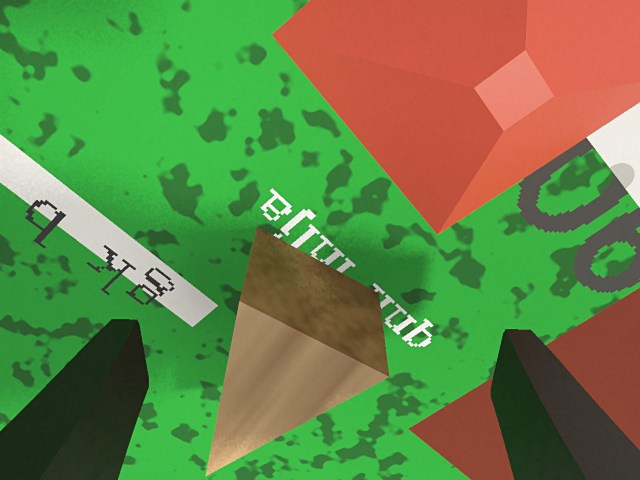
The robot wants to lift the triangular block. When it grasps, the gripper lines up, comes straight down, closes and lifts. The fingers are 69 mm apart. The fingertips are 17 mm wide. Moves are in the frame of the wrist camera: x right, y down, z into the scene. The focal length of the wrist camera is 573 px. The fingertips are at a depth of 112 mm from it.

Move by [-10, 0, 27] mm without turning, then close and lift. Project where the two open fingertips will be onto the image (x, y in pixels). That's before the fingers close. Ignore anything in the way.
[137, 327] and [420, 335]

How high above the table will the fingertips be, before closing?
6 mm

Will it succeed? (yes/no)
yes

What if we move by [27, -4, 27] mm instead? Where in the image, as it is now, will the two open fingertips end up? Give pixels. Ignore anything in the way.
[290, 315] and [574, 322]

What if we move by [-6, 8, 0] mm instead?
[116, 393] and [468, 403]
